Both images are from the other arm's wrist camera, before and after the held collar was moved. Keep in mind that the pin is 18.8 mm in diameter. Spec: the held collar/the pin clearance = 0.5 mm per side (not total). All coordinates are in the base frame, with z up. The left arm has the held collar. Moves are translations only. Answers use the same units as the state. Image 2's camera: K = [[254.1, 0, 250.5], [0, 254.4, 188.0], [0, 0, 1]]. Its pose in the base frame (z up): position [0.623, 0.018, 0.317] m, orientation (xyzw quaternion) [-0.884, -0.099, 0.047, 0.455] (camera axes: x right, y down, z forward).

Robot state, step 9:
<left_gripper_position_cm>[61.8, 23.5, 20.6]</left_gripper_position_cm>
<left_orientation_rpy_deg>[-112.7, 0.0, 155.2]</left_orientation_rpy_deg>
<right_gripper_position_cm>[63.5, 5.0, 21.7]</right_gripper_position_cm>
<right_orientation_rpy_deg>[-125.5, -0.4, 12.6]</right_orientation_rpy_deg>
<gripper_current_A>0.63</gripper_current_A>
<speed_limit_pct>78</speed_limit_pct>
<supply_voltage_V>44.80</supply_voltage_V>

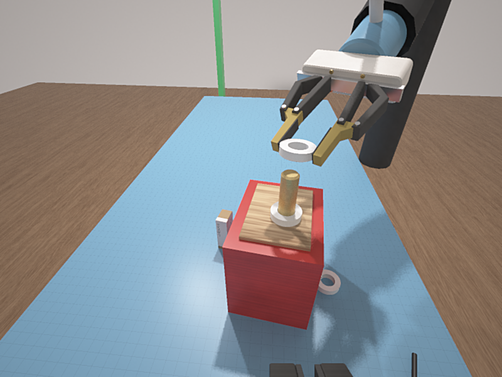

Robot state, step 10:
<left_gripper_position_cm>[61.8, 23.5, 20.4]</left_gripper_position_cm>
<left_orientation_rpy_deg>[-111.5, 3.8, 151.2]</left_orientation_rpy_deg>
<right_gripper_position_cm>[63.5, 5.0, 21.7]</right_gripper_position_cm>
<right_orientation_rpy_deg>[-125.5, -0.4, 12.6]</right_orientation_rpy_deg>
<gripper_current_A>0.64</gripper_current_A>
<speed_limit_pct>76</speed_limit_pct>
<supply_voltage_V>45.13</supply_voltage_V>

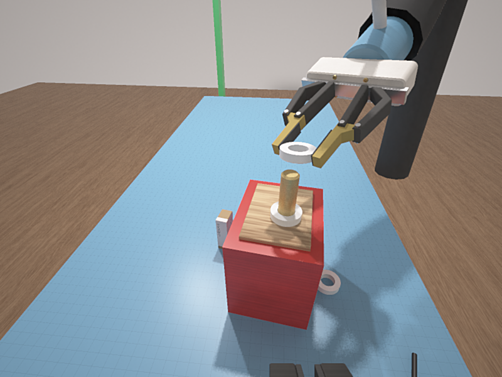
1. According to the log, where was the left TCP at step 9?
[61.8, 23.5, 20.6]
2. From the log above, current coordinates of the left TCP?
[61.8, 23.5, 20.4]
